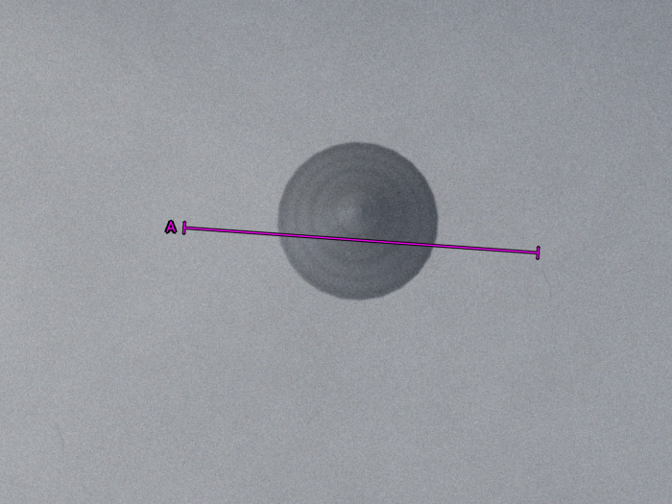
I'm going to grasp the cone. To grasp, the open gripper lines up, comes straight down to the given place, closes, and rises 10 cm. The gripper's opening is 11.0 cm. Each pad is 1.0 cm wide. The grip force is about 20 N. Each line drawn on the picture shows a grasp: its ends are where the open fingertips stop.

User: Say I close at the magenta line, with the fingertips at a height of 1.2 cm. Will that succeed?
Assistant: No.
